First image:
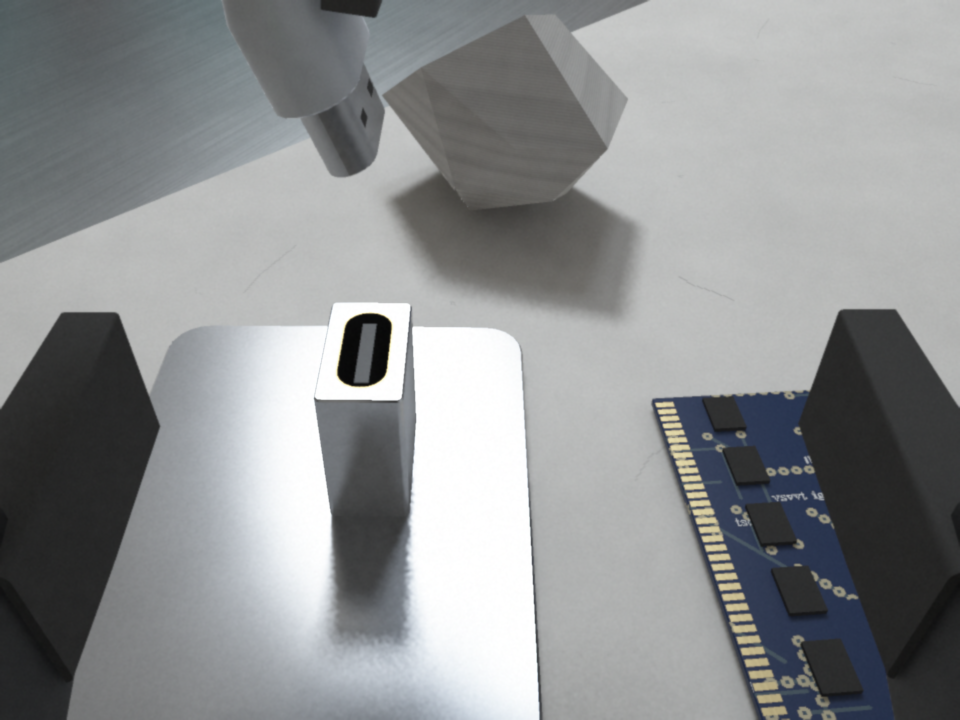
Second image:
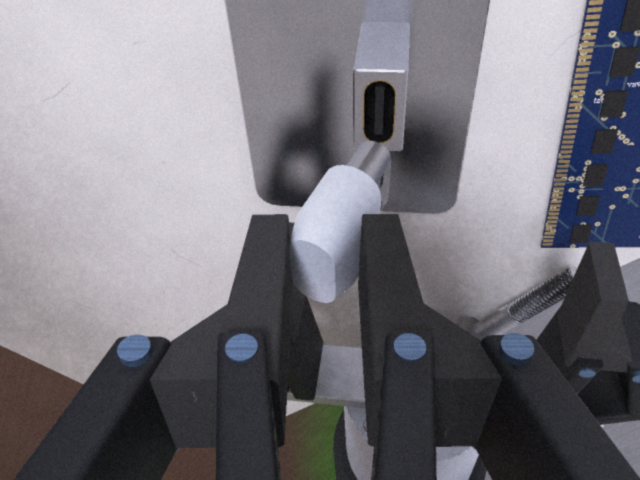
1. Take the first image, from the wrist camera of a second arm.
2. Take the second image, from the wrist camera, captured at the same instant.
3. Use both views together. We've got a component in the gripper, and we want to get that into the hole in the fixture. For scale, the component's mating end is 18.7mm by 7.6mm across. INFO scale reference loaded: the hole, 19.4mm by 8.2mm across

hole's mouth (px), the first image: [365, 348]
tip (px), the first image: [358, 140]
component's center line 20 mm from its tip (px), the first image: [296, 14]
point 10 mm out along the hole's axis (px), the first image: [361, 300]
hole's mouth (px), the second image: [379, 113]
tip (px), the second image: [374, 173]
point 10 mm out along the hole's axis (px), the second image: [376, 134]
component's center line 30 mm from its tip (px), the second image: [313, 272]
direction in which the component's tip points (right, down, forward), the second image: [0.44, -0.70, 0.56]
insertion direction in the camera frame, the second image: [0.12, -0.71, 0.69]
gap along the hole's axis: 34.3 mm
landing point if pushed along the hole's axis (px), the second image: [382, 91]
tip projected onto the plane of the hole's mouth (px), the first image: [373, 324]
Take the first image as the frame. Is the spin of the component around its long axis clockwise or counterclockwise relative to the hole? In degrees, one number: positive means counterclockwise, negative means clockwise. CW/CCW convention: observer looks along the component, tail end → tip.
-2.0
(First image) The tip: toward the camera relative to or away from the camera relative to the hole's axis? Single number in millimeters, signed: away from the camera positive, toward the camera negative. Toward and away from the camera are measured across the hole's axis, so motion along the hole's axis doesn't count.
6.3
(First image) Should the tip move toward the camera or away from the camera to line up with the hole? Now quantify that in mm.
toward, 6.3 mm
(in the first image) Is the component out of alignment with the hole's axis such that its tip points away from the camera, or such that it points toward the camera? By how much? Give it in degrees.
away, 1.2°
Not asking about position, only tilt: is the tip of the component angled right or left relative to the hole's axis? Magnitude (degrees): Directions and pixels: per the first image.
right, 19.8°
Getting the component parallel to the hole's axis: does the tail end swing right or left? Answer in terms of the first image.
right
